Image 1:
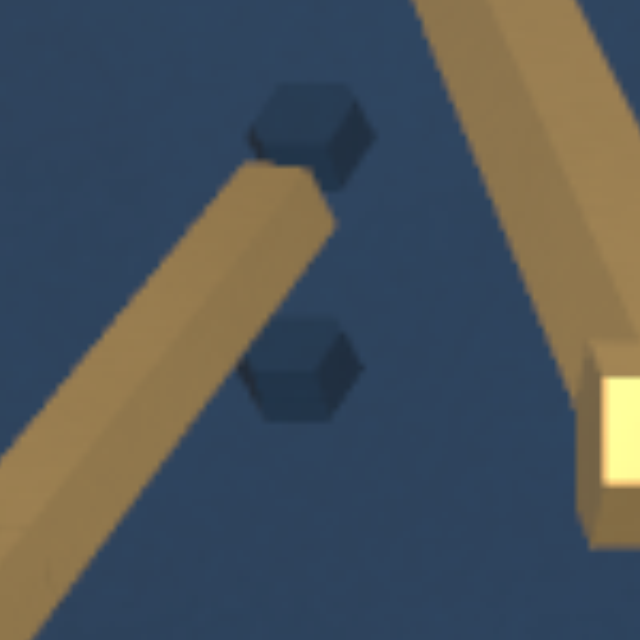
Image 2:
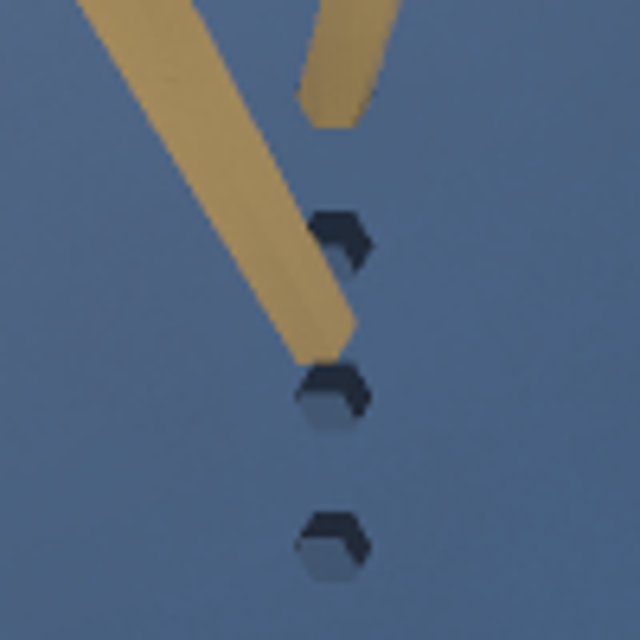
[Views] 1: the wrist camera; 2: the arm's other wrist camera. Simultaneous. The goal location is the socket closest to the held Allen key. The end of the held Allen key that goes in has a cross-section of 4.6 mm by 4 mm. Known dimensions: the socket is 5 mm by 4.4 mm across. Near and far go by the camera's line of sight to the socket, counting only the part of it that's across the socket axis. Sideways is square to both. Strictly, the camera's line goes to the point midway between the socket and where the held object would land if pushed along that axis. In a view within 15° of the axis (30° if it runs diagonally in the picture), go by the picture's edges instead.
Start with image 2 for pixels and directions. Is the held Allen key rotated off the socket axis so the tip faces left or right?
Right

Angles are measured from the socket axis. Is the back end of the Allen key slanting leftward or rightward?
It slants leftward.

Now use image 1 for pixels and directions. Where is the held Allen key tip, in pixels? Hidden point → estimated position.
(275, 215)

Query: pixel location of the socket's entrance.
(310, 136)

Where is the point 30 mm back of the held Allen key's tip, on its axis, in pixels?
(42, 515)

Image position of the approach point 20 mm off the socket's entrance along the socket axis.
(367, 320)

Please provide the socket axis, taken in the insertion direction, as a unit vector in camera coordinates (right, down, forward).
[0.00, -0.40, 0.92]

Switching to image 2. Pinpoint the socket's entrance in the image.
(333, 397)

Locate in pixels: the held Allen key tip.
(318, 329)

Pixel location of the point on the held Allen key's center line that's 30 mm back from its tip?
(188, 97)

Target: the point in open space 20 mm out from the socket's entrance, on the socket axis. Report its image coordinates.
(383, 267)

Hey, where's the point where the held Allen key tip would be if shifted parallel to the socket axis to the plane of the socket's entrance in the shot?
(297, 391)

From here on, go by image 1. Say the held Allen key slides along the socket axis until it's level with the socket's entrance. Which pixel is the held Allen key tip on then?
(251, 127)
